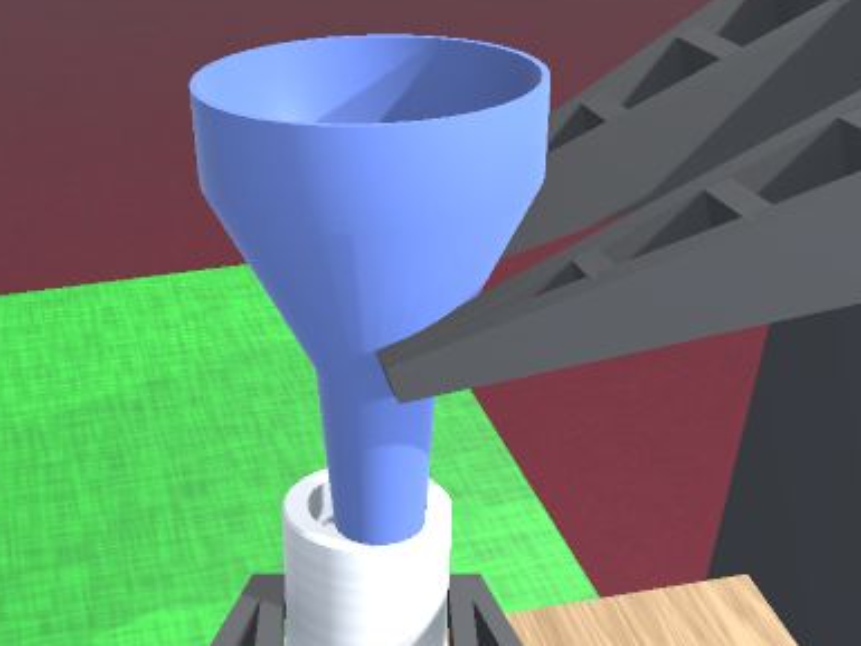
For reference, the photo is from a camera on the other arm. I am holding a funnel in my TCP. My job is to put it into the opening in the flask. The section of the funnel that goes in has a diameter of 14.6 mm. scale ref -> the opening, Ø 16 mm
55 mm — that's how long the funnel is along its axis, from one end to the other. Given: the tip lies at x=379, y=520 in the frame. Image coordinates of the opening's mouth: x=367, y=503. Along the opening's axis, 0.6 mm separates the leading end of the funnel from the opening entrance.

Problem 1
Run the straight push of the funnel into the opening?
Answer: Not yet. Shift the funnel 0.002 m left and 0.005 m farther from the camera. Then push it straight in.
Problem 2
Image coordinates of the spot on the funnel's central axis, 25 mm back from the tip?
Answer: x=375, y=340
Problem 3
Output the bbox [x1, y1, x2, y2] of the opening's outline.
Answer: [307, 473, 427, 535]
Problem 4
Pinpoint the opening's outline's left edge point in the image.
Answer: x=307, y=502
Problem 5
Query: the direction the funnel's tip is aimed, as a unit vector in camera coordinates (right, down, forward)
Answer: [0.03, 0.81, 0.58]
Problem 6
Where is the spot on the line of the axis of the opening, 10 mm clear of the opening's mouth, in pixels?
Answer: x=367, y=436
